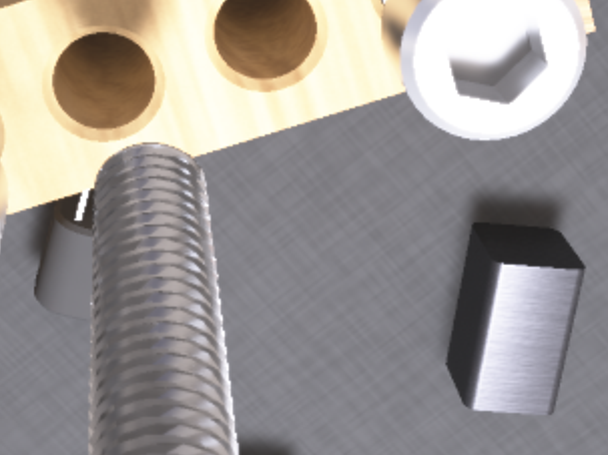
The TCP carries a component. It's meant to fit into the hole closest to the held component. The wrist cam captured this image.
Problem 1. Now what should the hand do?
Swing the component's back end 11° nearer to the camera, pivoting on its leading end. Shift the component 0.008 m to the left and 0.005 m nearer to the camera. Then push it straight in.
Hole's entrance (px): (103, 84)
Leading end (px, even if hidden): (149, 187)
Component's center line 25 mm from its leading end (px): (154, 279)
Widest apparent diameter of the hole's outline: 104 px
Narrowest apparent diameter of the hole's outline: 97 px
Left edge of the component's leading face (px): (97, 187)
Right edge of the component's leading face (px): (201, 186)
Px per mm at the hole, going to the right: 5.0
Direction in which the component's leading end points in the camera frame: [-0.04, -0.48, 0.88]
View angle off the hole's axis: 19°
